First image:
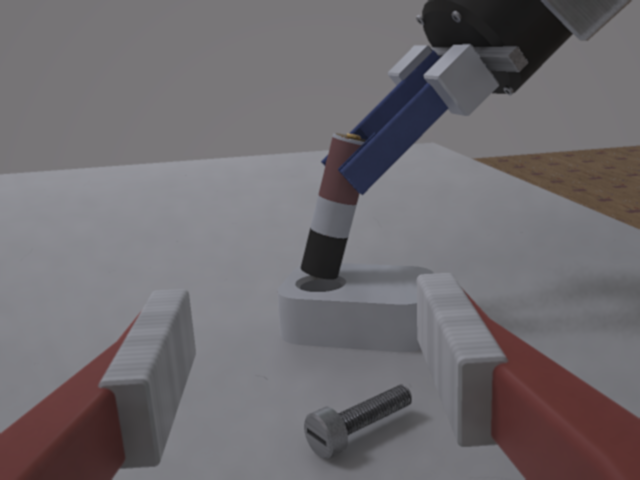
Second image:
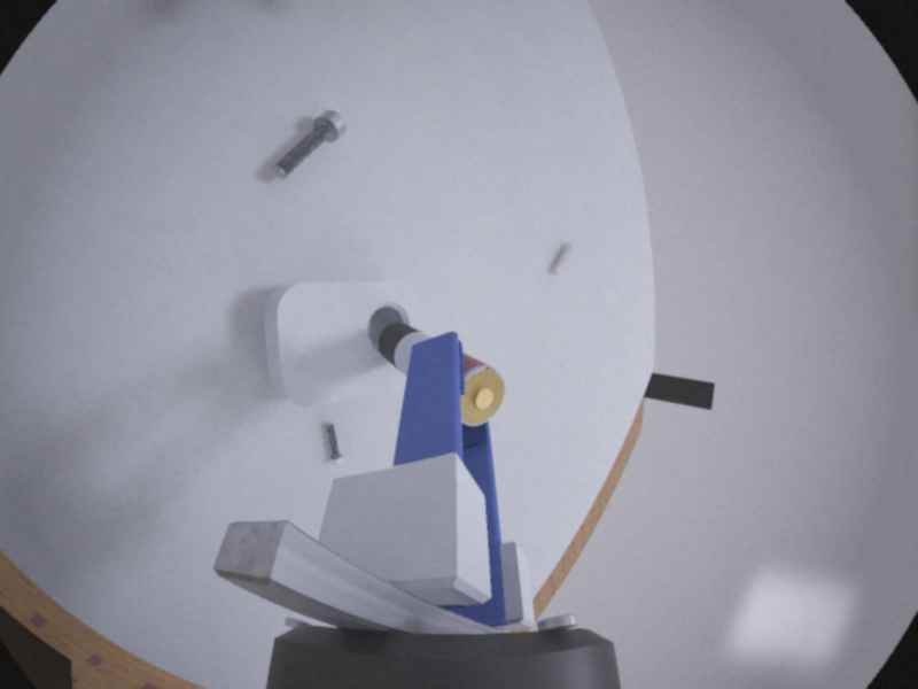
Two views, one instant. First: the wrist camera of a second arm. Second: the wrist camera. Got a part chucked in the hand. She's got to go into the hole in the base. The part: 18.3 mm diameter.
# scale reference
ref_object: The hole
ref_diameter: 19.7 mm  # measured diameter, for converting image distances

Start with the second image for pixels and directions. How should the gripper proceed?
Tilt the part's back end 10 degrees up in the image and 13 degrees away from the camera, pivoting on its tip. Shift the part 5.7 mm up in the image and 3.6 mm towards the camera. Then push it straight in.

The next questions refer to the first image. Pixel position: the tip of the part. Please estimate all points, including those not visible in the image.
(319, 272)

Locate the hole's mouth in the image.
(320, 282)

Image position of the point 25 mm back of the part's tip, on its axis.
(331, 222)

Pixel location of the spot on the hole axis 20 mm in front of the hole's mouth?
(318, 241)

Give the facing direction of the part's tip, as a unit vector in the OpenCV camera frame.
[-0.24, 0.94, 0.23]

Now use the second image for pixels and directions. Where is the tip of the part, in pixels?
(397, 342)

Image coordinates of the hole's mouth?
(389, 328)

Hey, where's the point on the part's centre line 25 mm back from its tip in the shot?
(420, 357)

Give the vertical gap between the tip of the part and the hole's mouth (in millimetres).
2.5

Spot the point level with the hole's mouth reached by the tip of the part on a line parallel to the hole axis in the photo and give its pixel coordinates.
(393, 341)

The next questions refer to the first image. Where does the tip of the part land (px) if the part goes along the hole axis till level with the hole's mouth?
(319, 277)
